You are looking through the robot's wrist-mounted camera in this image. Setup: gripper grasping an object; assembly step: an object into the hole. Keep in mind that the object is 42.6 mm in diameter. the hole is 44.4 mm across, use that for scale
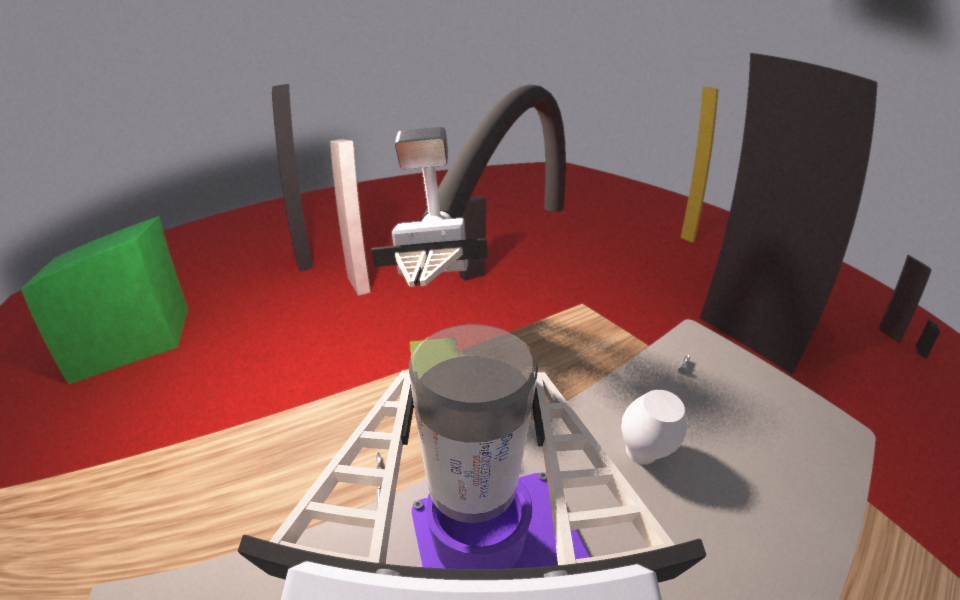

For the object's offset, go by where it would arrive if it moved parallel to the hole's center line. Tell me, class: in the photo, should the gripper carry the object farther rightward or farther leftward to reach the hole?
It should carry it farther rightward.
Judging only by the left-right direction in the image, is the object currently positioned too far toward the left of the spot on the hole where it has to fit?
Yes
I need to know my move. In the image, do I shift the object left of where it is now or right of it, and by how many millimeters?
Right of it, 3.3 mm
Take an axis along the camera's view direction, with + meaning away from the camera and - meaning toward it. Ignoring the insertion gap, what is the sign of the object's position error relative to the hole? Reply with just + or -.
+
